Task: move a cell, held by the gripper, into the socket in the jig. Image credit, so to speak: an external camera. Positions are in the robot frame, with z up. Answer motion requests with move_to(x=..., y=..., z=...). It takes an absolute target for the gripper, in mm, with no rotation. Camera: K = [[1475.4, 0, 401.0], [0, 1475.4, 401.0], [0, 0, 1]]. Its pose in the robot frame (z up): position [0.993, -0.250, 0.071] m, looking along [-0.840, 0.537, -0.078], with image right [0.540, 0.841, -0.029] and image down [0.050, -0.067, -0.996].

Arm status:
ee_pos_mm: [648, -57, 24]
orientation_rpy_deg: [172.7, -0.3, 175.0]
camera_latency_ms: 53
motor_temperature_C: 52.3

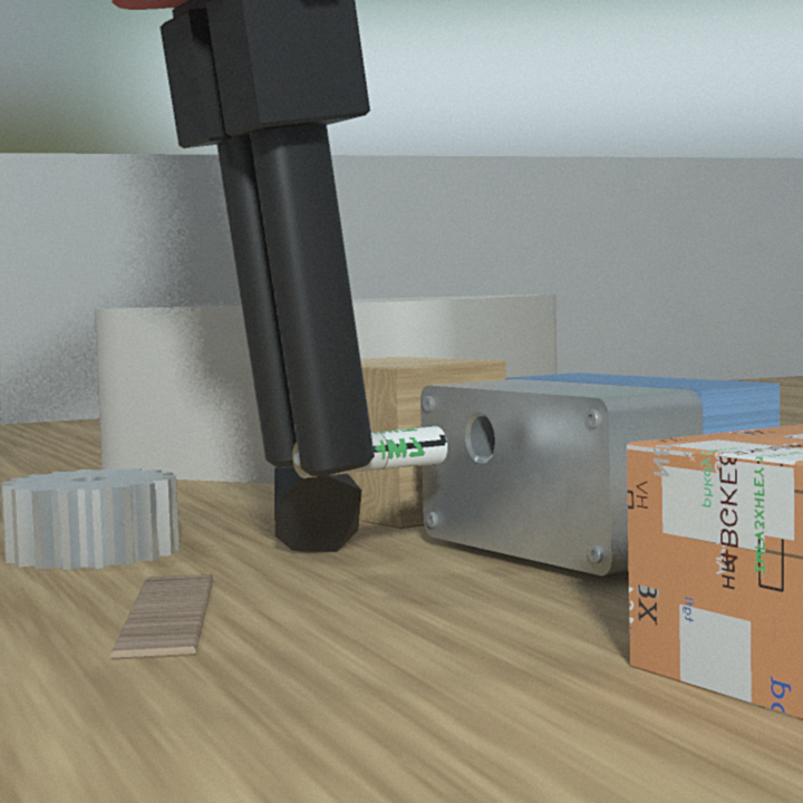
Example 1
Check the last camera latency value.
53 ms

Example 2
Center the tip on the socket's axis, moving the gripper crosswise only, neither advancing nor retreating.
move_to(x=648, y=-57, z=25)
